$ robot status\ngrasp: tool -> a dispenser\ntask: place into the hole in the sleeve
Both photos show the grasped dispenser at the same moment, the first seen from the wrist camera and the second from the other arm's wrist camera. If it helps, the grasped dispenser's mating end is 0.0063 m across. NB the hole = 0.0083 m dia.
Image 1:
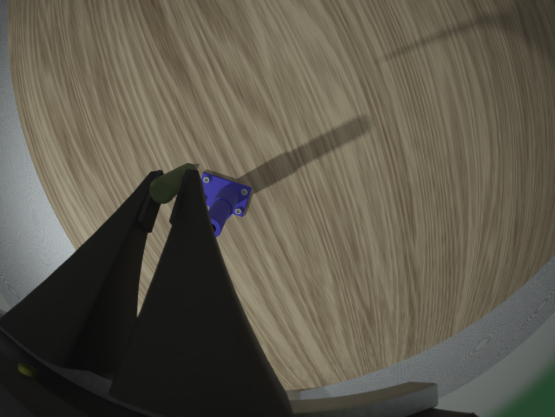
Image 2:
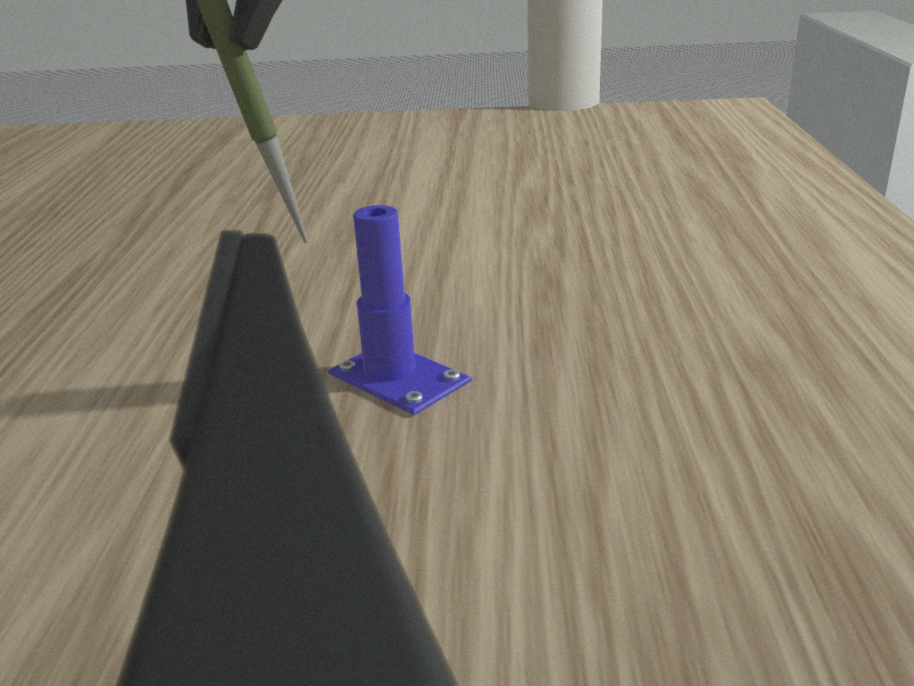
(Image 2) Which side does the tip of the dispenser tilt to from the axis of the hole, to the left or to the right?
right
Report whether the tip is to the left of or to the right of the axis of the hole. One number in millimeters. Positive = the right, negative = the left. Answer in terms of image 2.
-23
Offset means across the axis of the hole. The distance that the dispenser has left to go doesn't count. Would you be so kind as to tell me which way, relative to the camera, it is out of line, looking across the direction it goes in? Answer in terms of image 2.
Toward the camera
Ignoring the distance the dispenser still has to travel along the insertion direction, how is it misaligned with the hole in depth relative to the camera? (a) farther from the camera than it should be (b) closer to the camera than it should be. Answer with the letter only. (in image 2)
b
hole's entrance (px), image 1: [210, 228]
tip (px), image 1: [198, 164]
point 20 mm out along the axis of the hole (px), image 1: [201, 243]
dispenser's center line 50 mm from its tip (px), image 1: [181, 176]
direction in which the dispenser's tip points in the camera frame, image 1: [-0.18, -0.23, 0.96]
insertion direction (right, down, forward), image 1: [0.01, -0.34, 0.94]
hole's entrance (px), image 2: [375, 212]
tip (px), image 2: [306, 242]
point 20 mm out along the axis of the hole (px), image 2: [370, 155]
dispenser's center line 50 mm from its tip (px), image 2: [242, 78]
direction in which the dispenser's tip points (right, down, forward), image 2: [0.27, 0.84, 0.48]
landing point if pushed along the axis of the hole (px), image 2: [308, 261]
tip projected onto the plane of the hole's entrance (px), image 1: [201, 162]
